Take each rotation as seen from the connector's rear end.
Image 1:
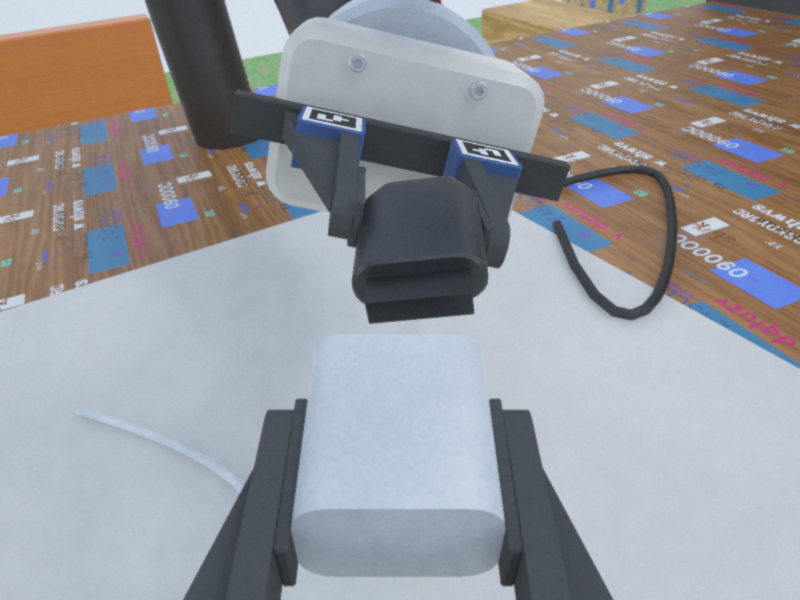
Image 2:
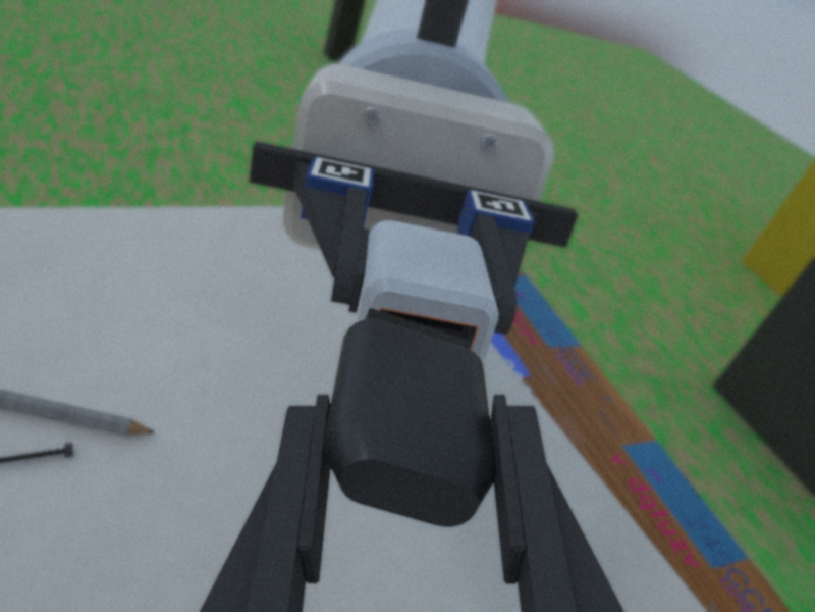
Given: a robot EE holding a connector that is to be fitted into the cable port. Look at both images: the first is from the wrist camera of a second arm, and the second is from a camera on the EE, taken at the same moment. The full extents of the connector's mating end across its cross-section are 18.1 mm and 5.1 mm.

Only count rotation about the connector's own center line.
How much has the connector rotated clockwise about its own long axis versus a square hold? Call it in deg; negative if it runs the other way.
21.1
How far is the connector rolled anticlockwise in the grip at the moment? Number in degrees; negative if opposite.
-21.1
